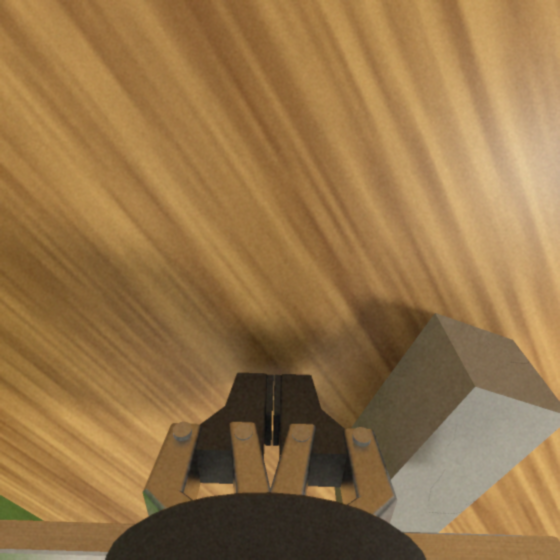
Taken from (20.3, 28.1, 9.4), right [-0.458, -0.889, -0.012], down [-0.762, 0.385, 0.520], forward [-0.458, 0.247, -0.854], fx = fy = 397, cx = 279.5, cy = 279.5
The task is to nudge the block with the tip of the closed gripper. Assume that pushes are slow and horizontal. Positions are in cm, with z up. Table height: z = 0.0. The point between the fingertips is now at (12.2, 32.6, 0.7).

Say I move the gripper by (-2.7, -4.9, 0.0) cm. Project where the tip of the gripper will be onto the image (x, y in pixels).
(453, 396)

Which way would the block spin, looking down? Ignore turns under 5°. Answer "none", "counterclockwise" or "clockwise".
clockwise
